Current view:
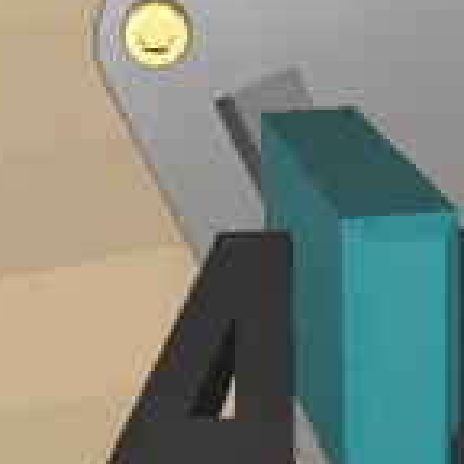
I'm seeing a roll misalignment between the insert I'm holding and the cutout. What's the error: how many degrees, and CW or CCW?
24° CW
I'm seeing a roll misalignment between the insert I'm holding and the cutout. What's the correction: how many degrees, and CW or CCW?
24° CCW
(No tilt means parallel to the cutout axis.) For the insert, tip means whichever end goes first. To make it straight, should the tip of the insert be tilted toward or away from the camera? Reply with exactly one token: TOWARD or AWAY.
TOWARD
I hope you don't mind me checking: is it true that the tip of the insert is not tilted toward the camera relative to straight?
Yes
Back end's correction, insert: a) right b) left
b
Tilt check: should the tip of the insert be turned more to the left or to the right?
right
